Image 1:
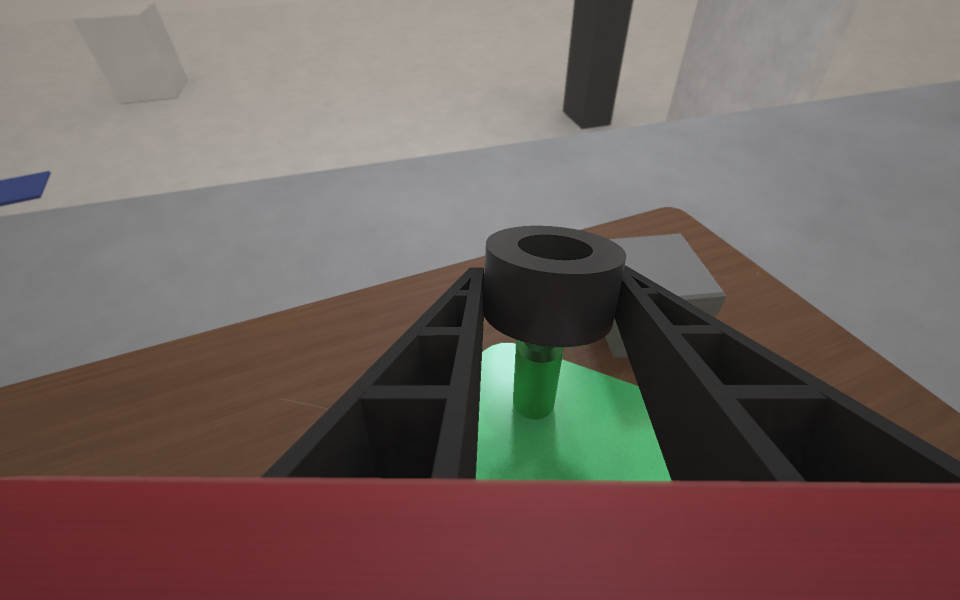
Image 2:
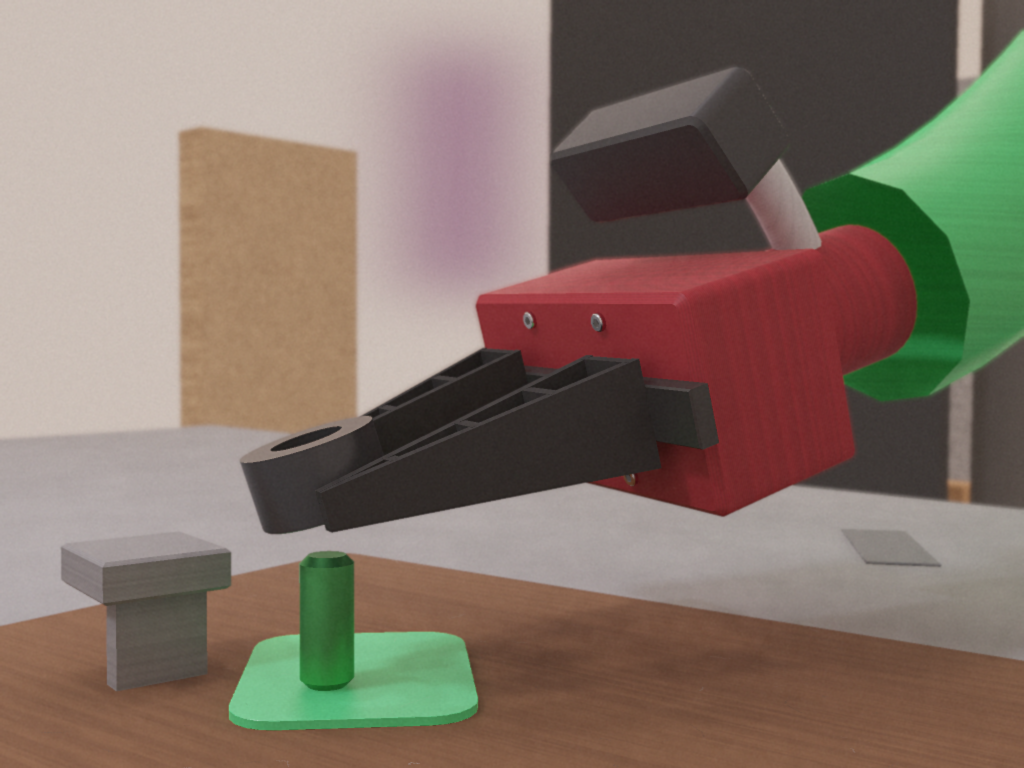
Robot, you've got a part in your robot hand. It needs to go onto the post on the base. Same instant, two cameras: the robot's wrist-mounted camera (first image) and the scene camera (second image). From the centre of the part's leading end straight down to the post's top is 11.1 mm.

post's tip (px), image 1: (540, 339)
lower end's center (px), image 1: (546, 313)
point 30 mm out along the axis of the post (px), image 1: (549, 252)
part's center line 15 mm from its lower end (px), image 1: (553, 258)
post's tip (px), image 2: (326, 554)
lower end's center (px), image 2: (329, 508)
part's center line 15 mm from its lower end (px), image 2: (310, 450)
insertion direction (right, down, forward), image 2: [-0.01, 1.00, 0.04]
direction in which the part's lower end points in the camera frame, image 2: [0.28, 0.95, 0.15]
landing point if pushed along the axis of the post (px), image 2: (329, 553)
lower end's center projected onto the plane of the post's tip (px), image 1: (543, 341)
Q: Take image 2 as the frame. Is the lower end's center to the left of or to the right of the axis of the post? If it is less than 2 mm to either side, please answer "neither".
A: neither
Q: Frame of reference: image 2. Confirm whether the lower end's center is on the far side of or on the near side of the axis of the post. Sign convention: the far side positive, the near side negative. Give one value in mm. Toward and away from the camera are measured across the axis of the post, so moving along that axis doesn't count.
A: 1.0
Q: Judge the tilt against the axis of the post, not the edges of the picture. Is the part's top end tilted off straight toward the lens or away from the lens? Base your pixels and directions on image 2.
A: Toward the lens, 3 degrees.
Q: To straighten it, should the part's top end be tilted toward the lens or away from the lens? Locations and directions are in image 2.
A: Away from the lens, 3 degrees.
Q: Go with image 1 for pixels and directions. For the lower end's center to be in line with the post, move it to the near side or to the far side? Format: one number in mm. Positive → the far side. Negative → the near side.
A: 0.7
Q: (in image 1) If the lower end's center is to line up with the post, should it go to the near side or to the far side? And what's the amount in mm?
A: far side, 0.7 mm
